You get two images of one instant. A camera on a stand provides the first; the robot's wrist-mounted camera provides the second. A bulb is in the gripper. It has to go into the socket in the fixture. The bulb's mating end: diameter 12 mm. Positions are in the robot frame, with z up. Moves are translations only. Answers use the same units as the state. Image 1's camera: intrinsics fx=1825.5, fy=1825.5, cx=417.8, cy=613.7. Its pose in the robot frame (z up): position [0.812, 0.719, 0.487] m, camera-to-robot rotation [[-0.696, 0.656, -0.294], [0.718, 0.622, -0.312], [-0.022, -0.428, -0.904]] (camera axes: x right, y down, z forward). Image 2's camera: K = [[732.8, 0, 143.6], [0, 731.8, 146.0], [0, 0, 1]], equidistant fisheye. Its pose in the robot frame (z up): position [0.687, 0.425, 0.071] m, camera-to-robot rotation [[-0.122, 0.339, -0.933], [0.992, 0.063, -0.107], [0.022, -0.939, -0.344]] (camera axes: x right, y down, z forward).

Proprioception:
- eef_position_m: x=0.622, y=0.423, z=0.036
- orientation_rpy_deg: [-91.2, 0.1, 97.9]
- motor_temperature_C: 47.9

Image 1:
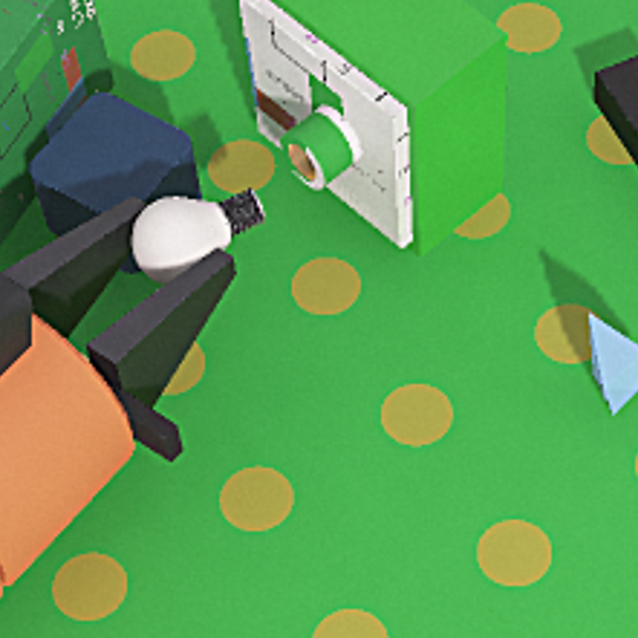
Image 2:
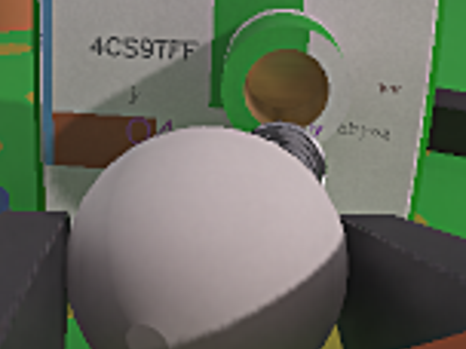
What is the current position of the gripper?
x=0.622, y=0.423, z=0.036
